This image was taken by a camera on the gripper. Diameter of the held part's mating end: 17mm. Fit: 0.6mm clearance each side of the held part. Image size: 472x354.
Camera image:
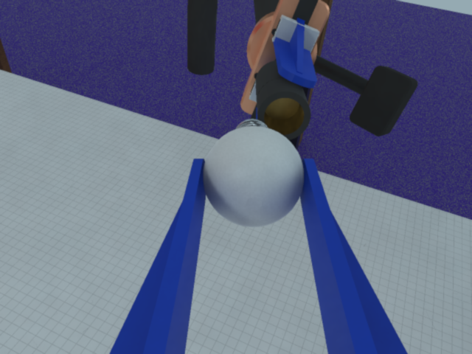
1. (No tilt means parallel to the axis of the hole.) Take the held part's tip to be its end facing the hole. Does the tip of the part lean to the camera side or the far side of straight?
It leans to the far side, by 3°.
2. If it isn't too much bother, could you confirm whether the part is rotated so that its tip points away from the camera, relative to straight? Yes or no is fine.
Yes
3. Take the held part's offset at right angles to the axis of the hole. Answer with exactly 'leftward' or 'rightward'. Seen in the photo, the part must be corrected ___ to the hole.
rightward
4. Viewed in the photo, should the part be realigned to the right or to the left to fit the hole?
Right
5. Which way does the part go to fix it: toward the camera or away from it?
Toward the camera, 6.3 mm.
